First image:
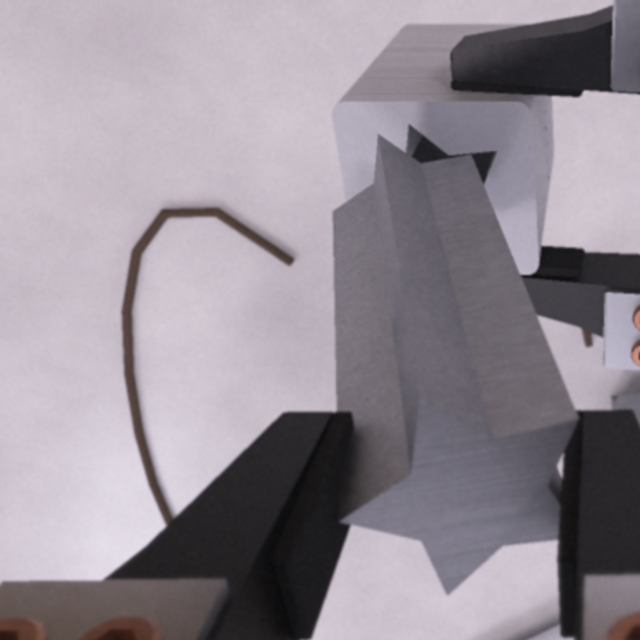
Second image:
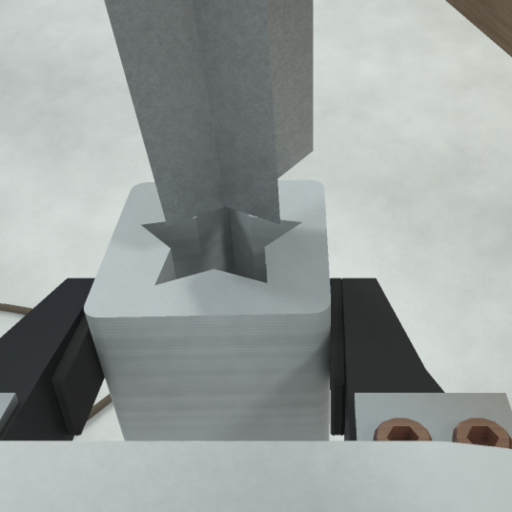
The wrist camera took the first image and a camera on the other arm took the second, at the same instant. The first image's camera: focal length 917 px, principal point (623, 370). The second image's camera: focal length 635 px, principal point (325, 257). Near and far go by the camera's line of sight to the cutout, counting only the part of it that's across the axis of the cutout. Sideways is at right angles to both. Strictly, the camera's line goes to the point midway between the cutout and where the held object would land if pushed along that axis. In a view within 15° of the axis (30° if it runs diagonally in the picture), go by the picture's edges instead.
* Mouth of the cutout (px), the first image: (440, 193)
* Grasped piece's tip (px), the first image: (412, 203)
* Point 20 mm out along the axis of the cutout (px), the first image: (421, 239)
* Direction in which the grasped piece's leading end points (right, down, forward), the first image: [-0.27, -0.51, 0.82]
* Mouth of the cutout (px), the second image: (219, 238)
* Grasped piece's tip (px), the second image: (228, 170)
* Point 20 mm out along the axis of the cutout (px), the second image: (204, 115)
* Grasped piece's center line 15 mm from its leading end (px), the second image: (216, 84)
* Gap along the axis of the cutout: 10.1 mm
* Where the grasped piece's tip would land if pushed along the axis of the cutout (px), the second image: (234, 227)
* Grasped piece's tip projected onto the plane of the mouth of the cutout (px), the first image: (422, 181)

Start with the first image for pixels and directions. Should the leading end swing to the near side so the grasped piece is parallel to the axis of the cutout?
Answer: Yes

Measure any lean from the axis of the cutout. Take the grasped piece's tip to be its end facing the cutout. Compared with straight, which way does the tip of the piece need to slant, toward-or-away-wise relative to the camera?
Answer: Toward the camera

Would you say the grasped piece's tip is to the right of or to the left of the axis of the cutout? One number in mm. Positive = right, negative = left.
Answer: -3.5

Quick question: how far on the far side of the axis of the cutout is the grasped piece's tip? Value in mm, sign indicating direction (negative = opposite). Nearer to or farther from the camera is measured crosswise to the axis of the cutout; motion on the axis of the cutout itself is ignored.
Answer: -0.5

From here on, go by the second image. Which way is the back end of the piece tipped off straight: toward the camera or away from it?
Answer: The back end is tipped toward the camera.

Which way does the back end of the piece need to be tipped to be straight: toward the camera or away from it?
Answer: The back end needs to be tipped away from the camera.
